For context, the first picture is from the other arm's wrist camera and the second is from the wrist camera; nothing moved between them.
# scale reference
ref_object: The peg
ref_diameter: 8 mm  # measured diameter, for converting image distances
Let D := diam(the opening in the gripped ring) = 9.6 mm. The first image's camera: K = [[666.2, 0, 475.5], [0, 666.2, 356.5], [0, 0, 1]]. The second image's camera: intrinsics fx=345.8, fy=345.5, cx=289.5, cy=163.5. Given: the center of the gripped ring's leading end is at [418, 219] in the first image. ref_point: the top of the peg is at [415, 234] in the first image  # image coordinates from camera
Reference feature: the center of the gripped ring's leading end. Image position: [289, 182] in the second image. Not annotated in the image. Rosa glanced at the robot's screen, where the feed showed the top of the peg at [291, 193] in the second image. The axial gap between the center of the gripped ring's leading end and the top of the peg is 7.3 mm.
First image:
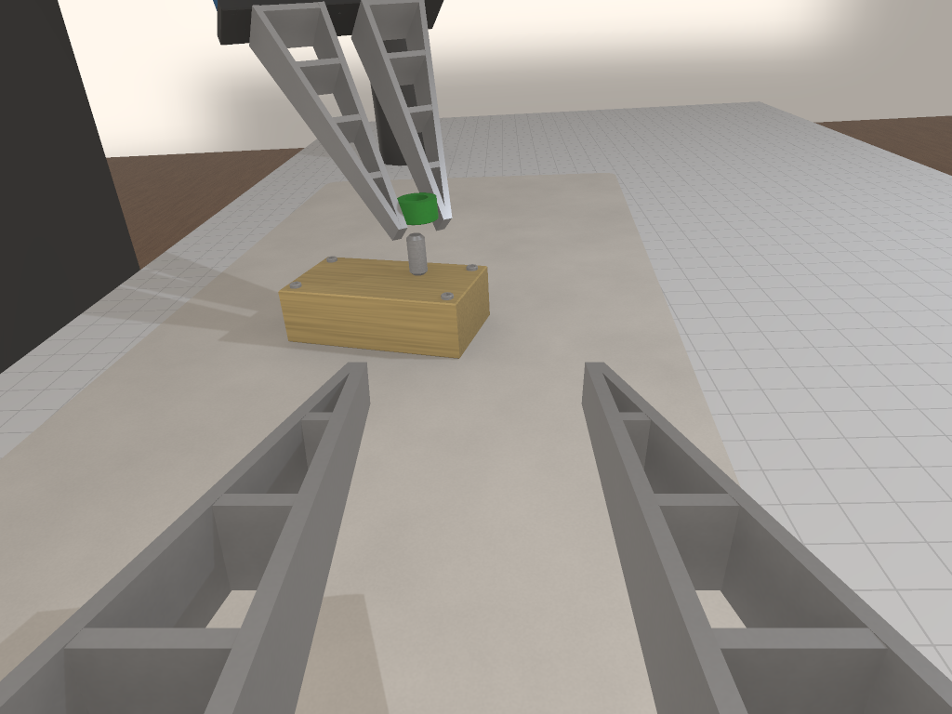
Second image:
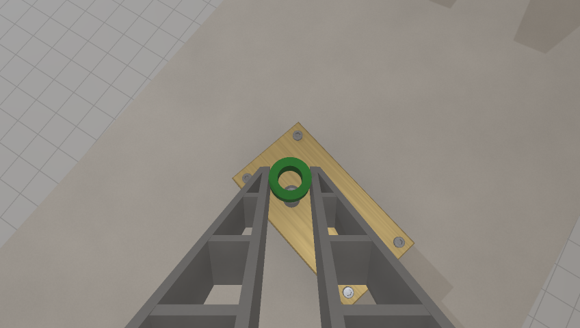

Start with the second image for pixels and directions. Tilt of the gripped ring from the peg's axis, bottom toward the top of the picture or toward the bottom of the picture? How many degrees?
0°
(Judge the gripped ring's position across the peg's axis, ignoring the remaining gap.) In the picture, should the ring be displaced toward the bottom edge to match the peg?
Yes
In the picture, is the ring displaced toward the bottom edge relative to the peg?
No
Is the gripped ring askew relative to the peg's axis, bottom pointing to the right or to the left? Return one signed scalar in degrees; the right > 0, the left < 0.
-1
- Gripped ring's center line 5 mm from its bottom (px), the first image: [417, 207]
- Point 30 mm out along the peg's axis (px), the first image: [407, 163]
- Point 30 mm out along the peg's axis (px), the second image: [292, 180]
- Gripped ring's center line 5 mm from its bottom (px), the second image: [290, 180]
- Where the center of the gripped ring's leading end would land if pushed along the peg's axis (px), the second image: [289, 185]
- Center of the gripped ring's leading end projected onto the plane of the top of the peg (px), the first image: [420, 236]
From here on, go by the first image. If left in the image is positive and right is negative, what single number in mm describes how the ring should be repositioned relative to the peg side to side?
+2.2 mm
